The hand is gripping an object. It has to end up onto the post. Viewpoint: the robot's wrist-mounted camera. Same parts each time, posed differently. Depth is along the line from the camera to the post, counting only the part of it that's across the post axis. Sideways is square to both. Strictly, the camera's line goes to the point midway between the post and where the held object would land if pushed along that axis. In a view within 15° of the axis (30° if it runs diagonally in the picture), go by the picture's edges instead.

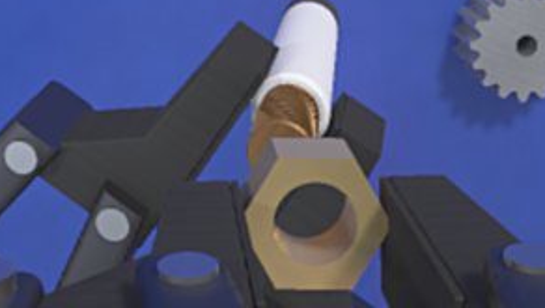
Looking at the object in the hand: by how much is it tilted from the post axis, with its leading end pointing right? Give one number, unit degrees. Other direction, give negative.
-11

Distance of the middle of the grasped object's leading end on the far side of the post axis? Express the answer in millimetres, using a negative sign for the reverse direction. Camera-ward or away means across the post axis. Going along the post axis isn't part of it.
1

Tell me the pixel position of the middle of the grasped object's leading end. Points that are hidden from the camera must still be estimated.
(305,198)

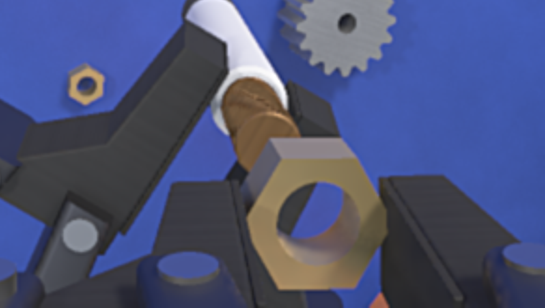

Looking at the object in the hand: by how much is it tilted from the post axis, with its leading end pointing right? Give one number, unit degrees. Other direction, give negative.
-2

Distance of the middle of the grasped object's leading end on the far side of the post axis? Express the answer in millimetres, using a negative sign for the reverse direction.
2

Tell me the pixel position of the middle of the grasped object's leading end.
(303,198)
